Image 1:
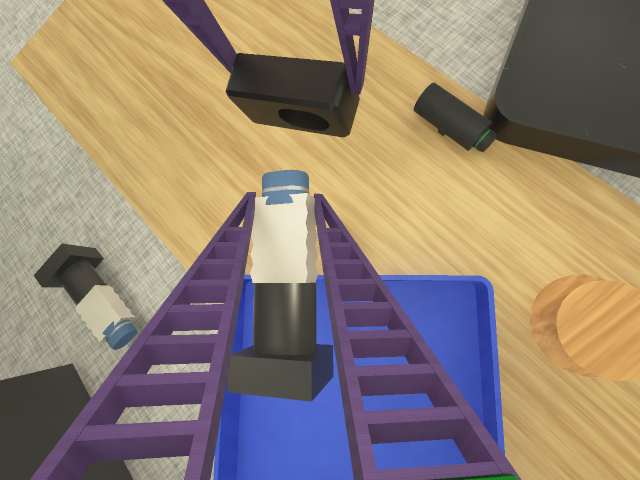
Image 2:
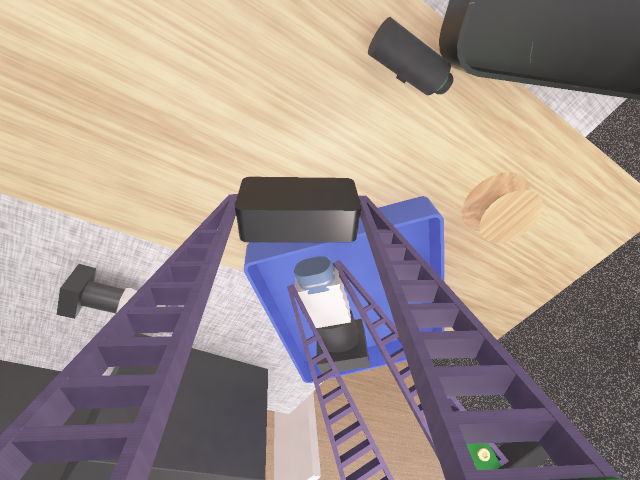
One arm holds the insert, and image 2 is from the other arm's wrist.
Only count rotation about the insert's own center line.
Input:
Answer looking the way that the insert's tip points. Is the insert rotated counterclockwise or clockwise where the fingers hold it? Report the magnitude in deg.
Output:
23.5° counterclockwise
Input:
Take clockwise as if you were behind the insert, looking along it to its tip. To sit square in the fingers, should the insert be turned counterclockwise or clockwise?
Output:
clockwise
